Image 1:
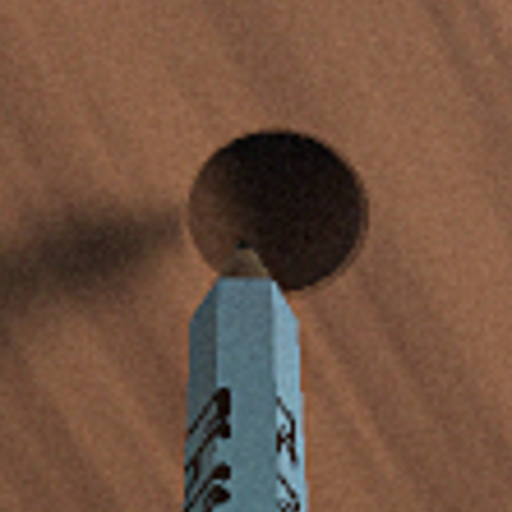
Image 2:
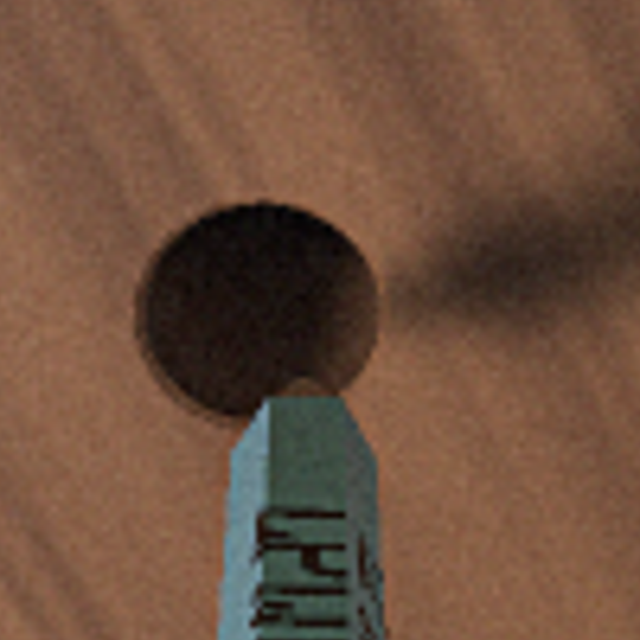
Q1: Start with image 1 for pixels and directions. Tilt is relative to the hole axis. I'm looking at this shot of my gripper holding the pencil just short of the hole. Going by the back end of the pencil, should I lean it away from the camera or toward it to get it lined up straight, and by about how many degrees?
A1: Toward the camera, 4°
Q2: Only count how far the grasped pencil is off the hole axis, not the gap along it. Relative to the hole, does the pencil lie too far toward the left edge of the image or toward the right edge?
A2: It lies too far toward the left edge.
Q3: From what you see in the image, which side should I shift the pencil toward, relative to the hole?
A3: The right
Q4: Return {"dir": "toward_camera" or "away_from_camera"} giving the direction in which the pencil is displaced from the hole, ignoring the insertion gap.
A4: {"dir": "toward_camera"}
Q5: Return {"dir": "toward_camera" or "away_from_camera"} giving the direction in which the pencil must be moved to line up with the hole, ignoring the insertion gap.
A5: {"dir": "away_from_camera"}
